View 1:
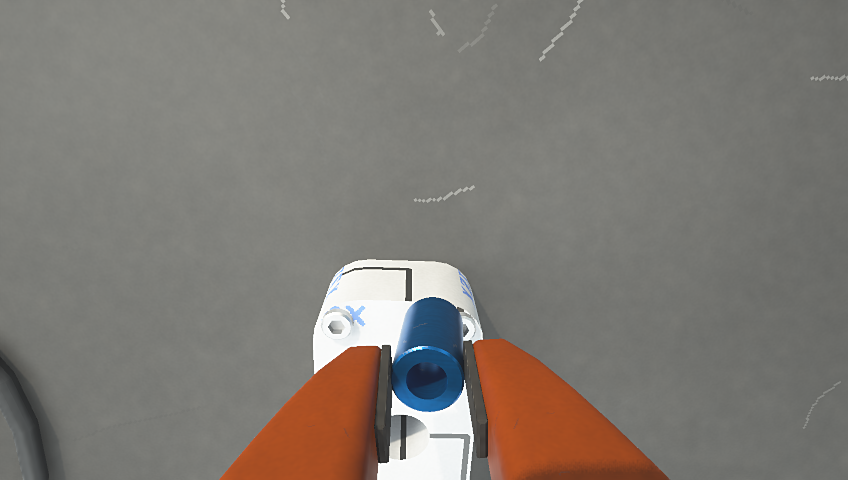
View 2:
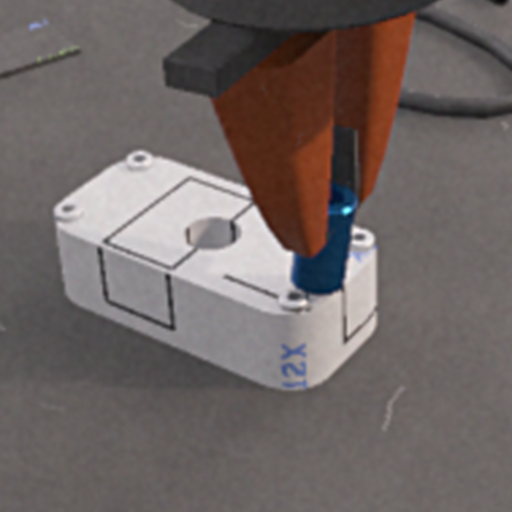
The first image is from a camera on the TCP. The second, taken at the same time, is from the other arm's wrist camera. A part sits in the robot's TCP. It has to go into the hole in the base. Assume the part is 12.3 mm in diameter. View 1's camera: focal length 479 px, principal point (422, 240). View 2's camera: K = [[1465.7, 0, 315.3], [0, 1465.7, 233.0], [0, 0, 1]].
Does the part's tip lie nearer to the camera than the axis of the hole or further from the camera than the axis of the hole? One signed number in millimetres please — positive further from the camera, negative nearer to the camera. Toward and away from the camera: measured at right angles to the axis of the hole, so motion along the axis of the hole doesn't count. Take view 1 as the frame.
-32.9
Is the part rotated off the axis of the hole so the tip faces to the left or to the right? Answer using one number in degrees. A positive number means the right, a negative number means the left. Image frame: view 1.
5
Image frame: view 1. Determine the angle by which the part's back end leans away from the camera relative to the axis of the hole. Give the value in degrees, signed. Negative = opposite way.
-6
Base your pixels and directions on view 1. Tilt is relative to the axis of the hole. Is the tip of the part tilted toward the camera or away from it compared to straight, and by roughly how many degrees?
Away from the camera, 6°
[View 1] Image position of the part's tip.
(433, 324)
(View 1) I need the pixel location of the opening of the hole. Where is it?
(400, 437)
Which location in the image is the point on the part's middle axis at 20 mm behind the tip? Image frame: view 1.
(427, 377)
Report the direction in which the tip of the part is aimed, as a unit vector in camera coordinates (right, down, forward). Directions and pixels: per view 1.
[0.07, -0.26, 0.96]
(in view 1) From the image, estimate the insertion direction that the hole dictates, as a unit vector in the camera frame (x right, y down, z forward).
[-0.02, -0.36, 0.93]
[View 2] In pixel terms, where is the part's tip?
(317, 279)
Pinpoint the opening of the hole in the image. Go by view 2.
(212, 233)
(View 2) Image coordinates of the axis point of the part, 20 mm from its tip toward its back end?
(328, 201)
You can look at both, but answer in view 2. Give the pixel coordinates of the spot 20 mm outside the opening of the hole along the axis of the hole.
(206, 159)
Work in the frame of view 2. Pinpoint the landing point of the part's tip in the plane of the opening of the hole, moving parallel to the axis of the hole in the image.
(317, 292)
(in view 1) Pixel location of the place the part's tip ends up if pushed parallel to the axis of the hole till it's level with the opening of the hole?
(432, 315)
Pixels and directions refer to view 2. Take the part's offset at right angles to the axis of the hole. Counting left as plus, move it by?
22.8 mm
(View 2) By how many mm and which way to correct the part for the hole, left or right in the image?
22.8 mm left
